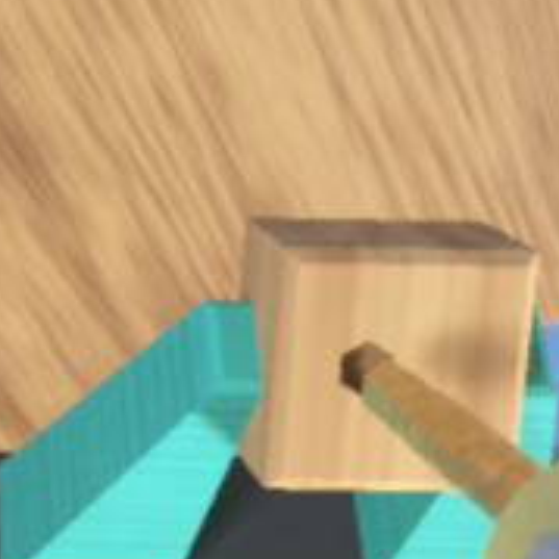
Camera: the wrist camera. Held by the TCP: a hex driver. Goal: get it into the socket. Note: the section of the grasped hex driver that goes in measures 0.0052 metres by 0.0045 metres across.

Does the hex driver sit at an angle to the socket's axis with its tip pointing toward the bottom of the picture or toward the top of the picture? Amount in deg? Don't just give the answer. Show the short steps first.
Tip at (387, 388)
30 mm back along its center line: (523, 497)
If it were straight, that would be at (522, 506)
The difference has a component of 8.7 px toward the top of the picture
At about 13.63 px/mm, that's 8.7 / 13.63 = 0.6 mm
Its rear end leans asin(0.6 / 30) = 1° that way, so its tip points toward the bottom of the picture
So: 1 deg down

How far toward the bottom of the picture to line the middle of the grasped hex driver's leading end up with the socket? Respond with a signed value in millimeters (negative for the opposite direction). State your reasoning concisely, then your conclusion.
Tip at (387, 388), socket at (366, 369)
Gap along the axis ≈ 14.3 mm
Pushed straight in, it lands at (339, 346)
Its miss has a component of 23.2 px toward the top of the picture
Scale that way ≈ 10.38 px/mm
Offset = 23.2 / 10.38 = 2.2 mm
So: 2.2
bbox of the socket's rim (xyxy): [339, 342, 393, 396]
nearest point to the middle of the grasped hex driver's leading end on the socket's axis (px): (416, 413)
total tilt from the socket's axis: 1 deg
